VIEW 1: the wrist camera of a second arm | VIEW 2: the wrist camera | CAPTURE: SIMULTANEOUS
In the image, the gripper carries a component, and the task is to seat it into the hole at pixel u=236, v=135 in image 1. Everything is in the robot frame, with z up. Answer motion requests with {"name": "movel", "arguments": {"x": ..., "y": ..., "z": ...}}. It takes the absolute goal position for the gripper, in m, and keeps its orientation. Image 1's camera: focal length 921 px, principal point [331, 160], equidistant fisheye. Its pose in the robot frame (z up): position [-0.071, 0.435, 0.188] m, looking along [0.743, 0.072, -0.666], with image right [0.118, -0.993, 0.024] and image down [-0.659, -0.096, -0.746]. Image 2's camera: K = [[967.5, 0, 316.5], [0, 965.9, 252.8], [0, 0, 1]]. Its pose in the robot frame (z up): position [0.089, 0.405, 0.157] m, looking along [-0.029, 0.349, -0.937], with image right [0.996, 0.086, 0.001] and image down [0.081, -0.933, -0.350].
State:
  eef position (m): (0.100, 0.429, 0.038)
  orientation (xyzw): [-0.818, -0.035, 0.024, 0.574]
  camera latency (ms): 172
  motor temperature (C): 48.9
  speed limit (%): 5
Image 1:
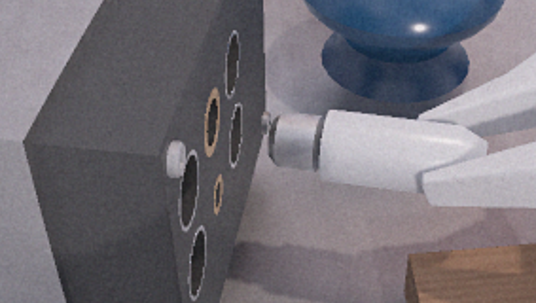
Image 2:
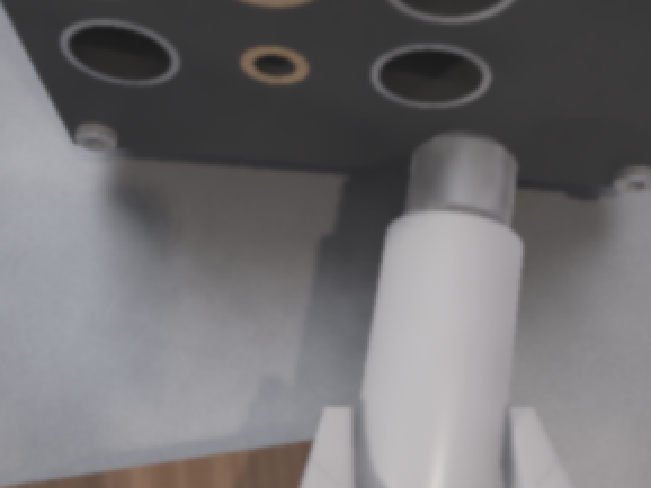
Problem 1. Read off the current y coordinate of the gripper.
0.429 m
